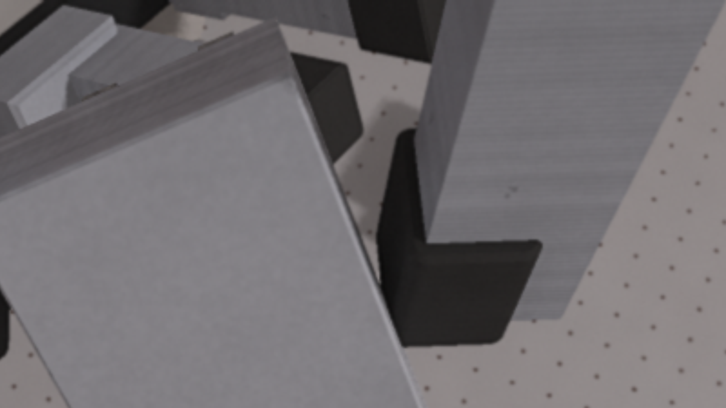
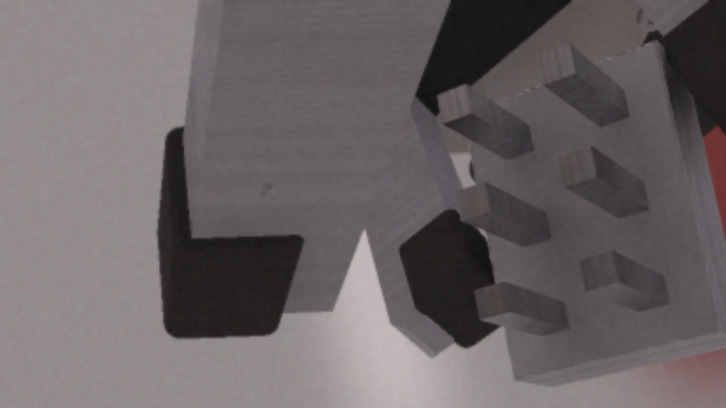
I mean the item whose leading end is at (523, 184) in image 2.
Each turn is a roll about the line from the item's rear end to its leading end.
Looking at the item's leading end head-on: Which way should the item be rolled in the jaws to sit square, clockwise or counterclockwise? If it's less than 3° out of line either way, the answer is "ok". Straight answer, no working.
counterclockwise
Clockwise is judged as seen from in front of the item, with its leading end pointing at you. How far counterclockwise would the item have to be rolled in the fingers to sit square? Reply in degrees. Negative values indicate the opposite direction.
22
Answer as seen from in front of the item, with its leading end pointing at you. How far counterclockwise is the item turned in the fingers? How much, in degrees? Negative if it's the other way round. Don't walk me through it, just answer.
-22
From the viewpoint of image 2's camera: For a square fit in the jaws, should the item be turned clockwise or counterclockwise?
counterclockwise
